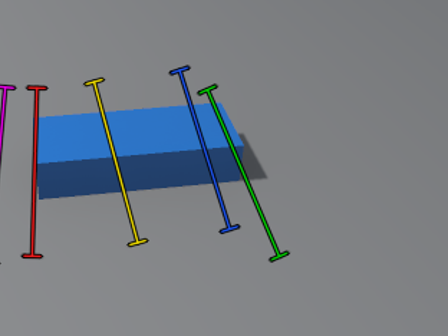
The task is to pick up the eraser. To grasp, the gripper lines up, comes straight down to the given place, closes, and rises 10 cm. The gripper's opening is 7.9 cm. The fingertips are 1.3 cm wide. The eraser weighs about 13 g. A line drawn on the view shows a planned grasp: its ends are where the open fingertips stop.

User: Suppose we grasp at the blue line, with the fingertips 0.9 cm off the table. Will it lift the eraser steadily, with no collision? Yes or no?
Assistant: Yes
